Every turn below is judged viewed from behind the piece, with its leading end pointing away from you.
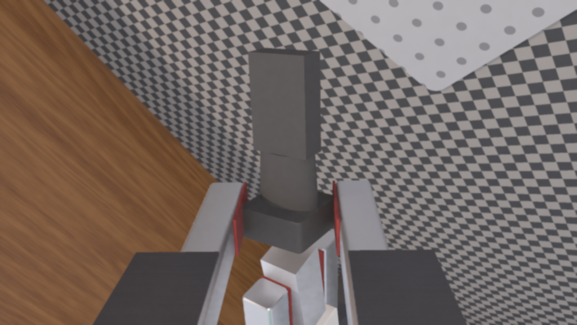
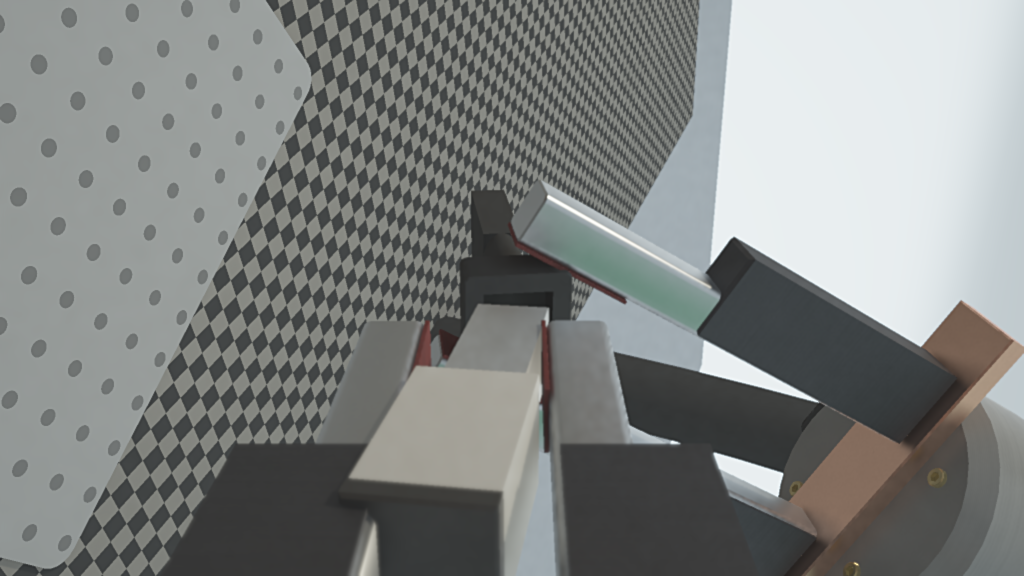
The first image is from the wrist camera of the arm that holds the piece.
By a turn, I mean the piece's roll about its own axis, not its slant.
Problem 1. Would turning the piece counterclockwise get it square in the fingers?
Yes
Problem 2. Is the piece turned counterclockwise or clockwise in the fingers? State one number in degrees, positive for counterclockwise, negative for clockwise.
-31
